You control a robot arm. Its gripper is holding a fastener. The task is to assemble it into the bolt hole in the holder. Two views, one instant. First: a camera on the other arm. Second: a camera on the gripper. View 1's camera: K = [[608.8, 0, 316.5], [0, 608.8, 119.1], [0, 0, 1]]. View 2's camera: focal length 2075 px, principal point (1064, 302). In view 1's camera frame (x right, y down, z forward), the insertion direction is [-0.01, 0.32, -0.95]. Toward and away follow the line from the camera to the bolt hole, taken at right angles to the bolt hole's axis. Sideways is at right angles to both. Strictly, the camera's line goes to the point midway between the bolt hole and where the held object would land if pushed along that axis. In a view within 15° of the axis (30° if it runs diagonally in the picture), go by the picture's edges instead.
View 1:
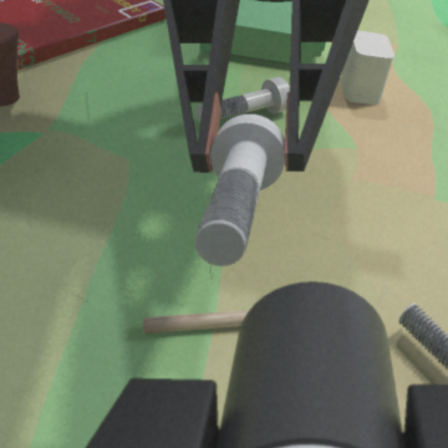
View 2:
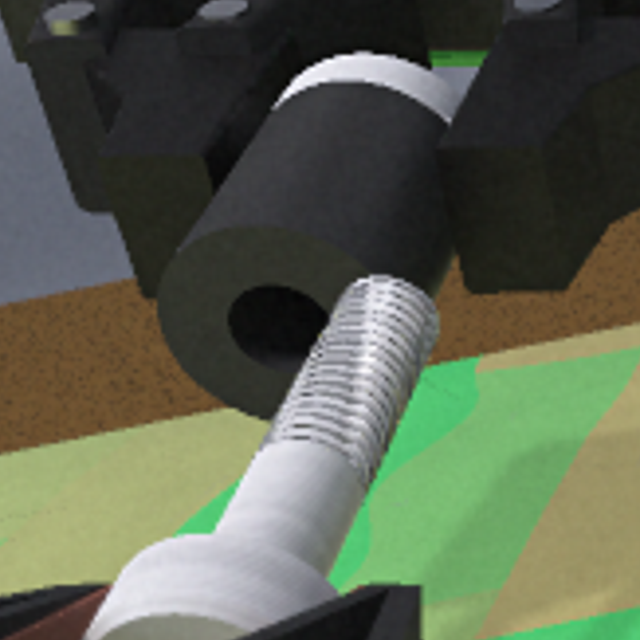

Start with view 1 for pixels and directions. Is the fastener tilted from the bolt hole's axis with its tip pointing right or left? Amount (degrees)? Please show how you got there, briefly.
Tip at (220, 244)
30 mm back along its center line: (244, 166)
If it were straight, that would be at (244, 166)
The difference has a component of 0.5 px right
At about 5.11 px/mm, that's 0.5 / 5.11 = 0.1 mm
Its back end leans asin(0.1 / 30) = 0° that way
Final answer: 0°

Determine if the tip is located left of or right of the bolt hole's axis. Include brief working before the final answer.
Tip at (220, 244), bolt hole at (312, 346)
Gap along the axis ≈ 11.5 mm
Pushed straight in, it lands at (206, 289)
Its miss has a component of 113.9 px left
Scale that way ≈ 7.48 px/mm
Offset = 113.9 / 7.48 = 15.2 mm
Final answer: Left

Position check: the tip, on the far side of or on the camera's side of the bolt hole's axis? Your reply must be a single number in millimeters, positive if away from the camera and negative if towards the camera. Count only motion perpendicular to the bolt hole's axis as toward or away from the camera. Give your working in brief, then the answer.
View 1: tip at (220, 244), bolt hole at (312, 346)
View 2: tip at (390, 316), bolt hole at (282, 329)
Let g be the gap along the axis, d the offset away from view 1's camera, and s the offset to the right in view 1
s ≈ -15.2 mm
In view 1 it looks 13.9 mm out along the axis: 0.63 g - 0.77 d - 0.11 s = 13.9
In view 2 it looks -4.4 mm out along the axis: 0.64 g + 0.56 d + 0.53 s = -4.4
Solving: g = 11.4 mm, d = -6.5 mm
Final answer: -6.5
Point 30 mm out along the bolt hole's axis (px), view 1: (315, 236)
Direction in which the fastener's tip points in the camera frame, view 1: [-0.01, 0.32, -0.95]
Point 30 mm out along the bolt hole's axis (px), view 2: (148, 565)
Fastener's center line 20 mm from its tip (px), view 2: (308, 480)
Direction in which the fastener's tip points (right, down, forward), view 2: [0.01, -0.56, 0.83]
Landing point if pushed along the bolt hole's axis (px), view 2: (429, 237)

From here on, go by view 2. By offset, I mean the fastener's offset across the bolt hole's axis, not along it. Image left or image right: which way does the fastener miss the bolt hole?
Image right

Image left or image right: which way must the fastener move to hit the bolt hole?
Image left
